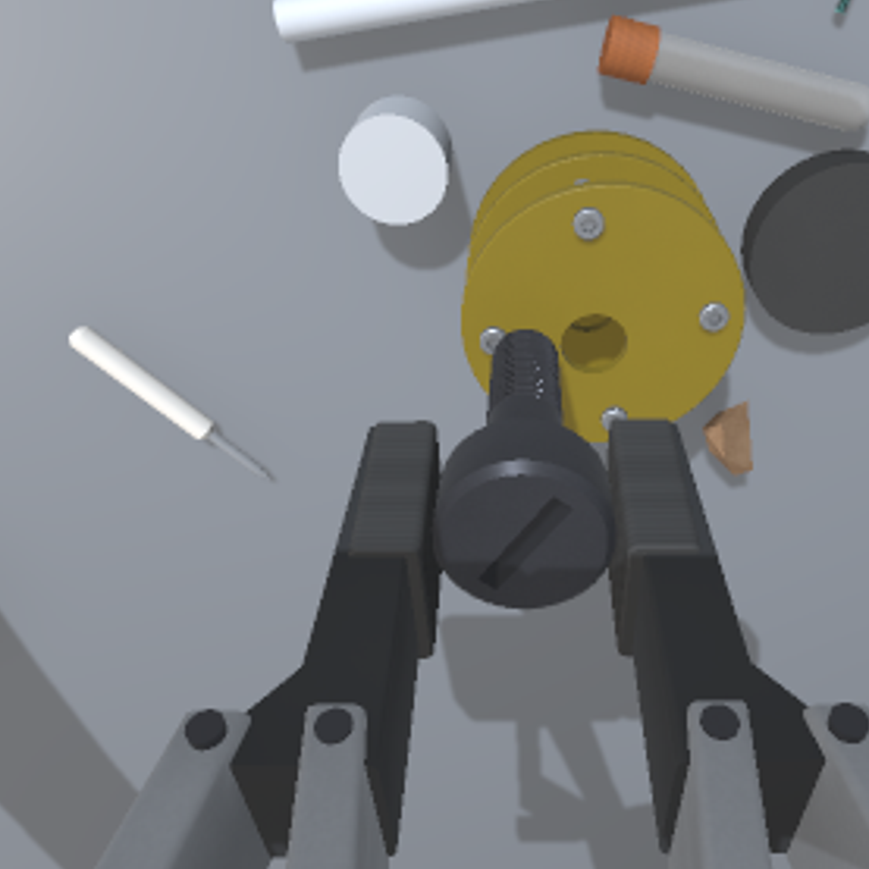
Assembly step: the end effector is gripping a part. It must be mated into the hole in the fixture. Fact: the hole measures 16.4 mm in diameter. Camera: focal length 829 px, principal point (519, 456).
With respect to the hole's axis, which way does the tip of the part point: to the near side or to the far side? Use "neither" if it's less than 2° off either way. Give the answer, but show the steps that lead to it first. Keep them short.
If it were straight, the part would be seen about 29° from end-on
It's seen about 24° from end-on
Its back end leans 29 - 24 = 5° to the near side, so its tip points to the far side
Final answer: Far side
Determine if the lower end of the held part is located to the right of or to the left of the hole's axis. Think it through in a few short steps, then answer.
Tip at (525, 358), hole at (594, 344)
Gap along the axis ≈ 6.6 mm
Pushed straight in, it lands at (525, 344)
Its miss has a component of 68.7 px left
Scale that way ≈ 4.09 px/mm
Offset = 68.7 / 4.09 = 16.8 mm
Final answer: Left
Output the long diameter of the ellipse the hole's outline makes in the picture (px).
67
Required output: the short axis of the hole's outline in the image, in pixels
59
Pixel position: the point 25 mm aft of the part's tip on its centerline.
(524, 406)
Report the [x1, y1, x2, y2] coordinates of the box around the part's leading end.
[495, 329, 555, 385]
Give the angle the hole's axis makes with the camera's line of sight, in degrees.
29
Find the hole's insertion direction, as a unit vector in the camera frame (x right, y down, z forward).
[0.00, -0.59, 0.81]
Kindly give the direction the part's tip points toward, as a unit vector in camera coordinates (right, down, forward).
[0.01, -0.51, 0.86]
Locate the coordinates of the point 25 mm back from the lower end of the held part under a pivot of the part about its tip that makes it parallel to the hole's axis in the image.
(525, 415)
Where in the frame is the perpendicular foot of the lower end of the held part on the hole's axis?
(596, 357)
